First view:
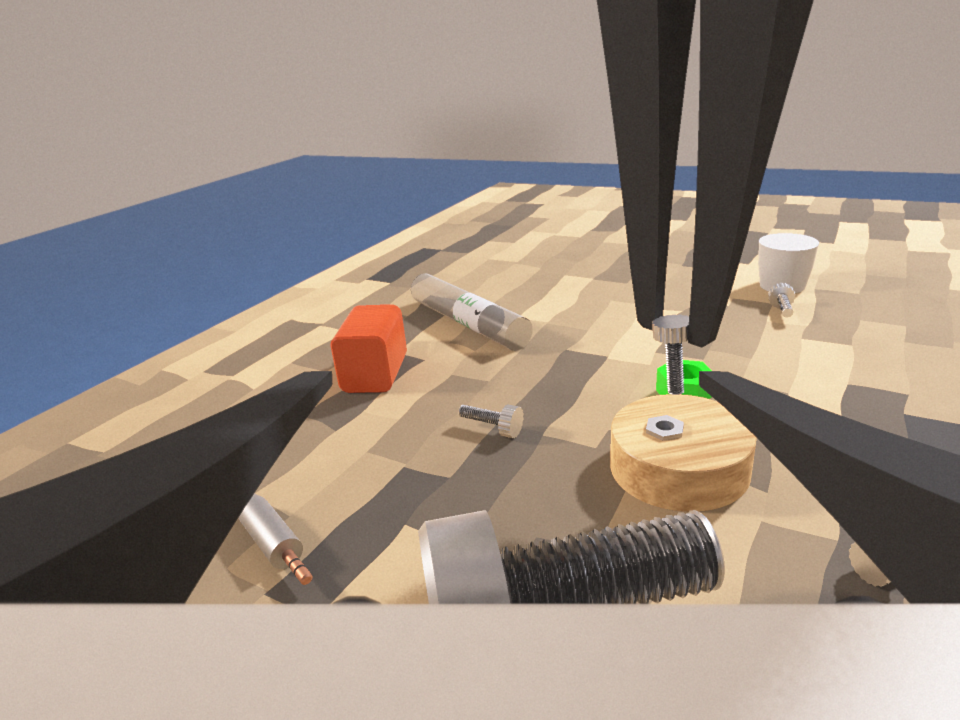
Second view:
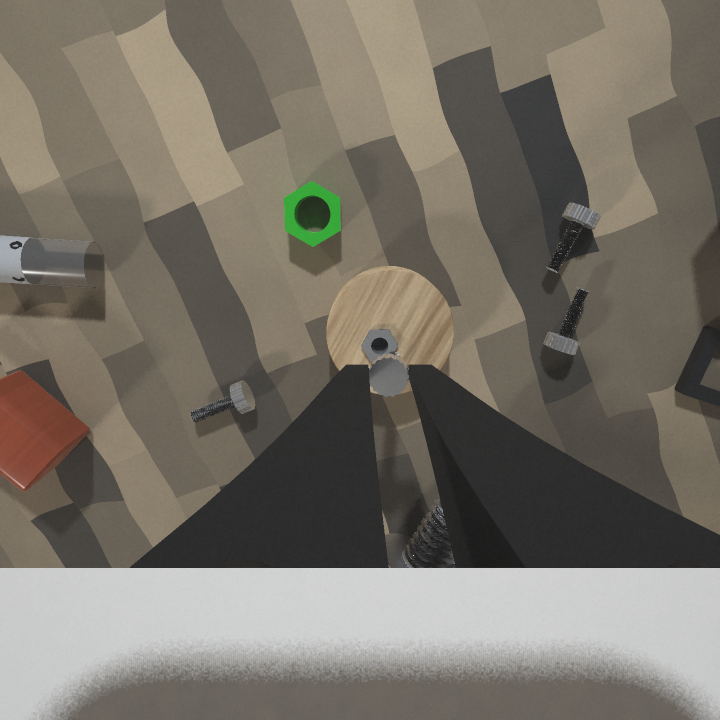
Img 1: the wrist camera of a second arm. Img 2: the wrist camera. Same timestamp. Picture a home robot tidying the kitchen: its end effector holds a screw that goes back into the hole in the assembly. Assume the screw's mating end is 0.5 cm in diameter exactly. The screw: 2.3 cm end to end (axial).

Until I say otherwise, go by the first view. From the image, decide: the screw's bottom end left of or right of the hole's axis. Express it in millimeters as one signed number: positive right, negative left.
+2.7

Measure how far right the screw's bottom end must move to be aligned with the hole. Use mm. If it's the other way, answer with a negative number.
-2.7

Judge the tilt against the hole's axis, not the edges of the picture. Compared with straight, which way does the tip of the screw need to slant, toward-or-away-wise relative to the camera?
Away from the camera

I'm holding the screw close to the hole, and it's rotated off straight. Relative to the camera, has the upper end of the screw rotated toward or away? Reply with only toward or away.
away

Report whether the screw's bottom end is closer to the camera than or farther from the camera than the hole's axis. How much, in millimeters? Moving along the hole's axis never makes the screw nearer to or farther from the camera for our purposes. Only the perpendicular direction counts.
3.0 mm closer

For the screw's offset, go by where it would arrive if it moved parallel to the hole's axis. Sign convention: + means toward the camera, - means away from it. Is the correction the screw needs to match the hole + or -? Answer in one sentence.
The correction is -.

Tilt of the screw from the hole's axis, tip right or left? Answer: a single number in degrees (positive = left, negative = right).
-5
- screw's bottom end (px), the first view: (675, 391)
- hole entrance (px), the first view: (664, 425)
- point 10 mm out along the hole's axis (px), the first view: (666, 399)
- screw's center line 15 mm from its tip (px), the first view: (674, 347)
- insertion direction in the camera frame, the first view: [0.08, 0.88, 0.47]
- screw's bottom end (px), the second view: (393, 358)
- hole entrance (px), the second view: (379, 345)
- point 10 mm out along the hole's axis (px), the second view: (380, 352)
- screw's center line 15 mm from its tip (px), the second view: (390, 370)
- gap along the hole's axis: 14.7 mm
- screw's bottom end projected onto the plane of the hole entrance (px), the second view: (390, 348)
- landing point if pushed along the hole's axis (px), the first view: (673, 431)

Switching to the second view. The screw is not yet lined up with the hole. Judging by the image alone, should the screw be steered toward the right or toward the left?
Toward the left

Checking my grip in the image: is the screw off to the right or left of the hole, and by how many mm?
Right, 3.9 mm

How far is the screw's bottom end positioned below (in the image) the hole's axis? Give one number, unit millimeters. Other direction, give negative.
+1.0

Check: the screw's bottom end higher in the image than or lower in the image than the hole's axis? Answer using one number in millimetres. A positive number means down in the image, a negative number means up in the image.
+1.0
